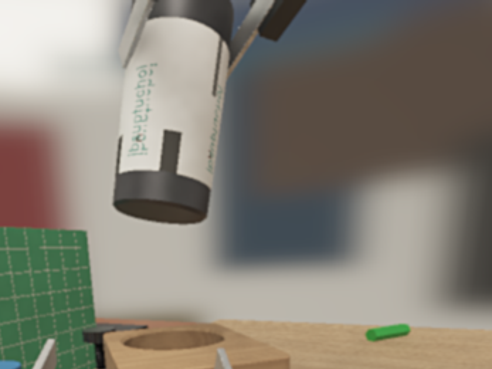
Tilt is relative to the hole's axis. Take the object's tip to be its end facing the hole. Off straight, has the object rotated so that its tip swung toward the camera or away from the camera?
Toward the camera

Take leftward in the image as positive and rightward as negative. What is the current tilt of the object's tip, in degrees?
10°

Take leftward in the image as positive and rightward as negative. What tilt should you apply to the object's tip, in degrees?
-10°

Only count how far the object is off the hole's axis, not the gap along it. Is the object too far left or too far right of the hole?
left

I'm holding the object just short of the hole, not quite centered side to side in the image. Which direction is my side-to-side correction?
Rightward.

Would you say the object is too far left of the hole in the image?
Yes
